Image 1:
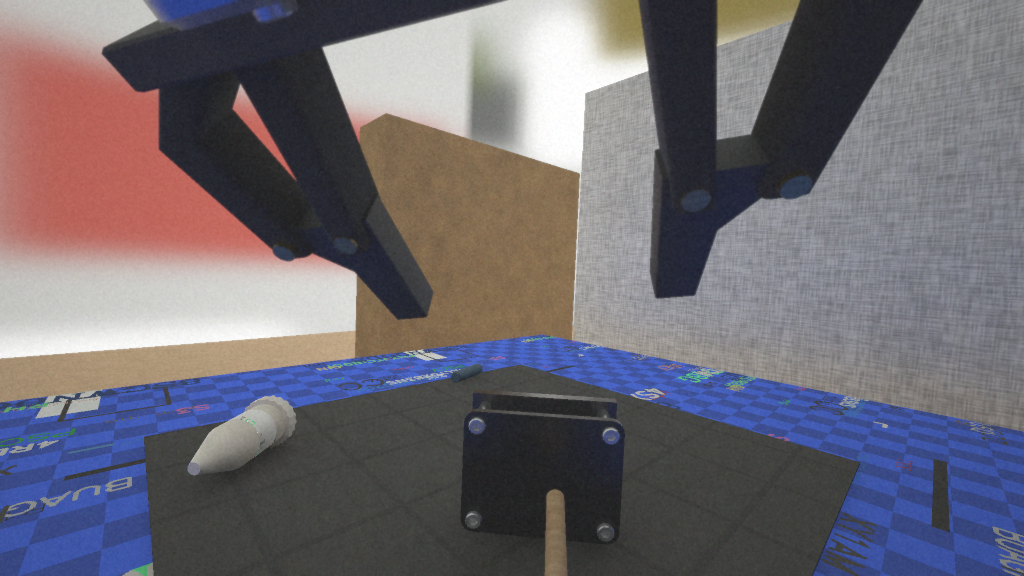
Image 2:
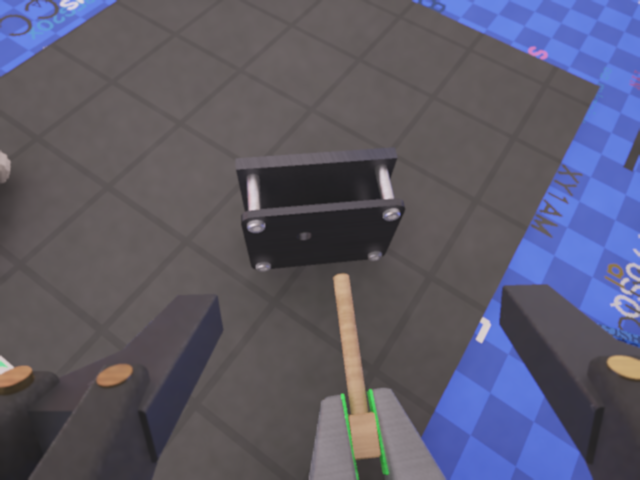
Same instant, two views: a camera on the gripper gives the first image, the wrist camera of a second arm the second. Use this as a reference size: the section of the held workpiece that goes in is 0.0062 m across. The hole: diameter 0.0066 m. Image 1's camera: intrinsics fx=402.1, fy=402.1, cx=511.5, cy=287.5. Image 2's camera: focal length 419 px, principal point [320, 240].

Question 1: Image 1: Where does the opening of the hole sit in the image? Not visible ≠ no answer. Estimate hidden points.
[522, 461]
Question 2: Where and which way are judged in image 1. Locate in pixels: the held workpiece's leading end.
[555, 496]
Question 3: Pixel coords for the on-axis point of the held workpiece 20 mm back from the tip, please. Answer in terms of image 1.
[555, 539]
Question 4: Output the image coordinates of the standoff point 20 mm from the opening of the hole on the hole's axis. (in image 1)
[518, 488]
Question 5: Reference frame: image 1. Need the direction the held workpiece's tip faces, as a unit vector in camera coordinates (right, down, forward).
[0.10, -0.13, 0.99]
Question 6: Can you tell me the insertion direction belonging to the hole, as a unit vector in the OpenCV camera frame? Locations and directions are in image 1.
[0.09, -0.05, 1.00]
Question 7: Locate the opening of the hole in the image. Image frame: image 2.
[304, 236]
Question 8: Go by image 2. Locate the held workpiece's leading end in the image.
[340, 275]
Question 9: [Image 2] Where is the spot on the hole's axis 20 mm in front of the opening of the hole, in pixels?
[310, 281]
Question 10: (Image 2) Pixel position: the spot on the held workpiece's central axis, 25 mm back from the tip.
[349, 338]
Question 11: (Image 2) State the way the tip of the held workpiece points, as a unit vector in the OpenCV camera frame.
[-0.11, -0.92, 0.36]
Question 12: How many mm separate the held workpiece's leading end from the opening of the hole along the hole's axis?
17.6 mm
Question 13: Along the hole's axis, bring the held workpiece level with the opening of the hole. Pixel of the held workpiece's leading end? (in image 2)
[334, 236]
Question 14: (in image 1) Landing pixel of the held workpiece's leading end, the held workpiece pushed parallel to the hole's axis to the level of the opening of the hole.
[554, 471]
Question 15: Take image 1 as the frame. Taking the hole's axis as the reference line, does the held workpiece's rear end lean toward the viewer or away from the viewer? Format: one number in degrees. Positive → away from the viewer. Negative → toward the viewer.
5
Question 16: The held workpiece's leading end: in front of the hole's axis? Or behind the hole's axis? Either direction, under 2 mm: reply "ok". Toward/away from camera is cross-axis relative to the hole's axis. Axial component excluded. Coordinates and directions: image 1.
behind
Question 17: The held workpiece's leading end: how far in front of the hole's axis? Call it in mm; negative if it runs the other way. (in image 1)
-3.2
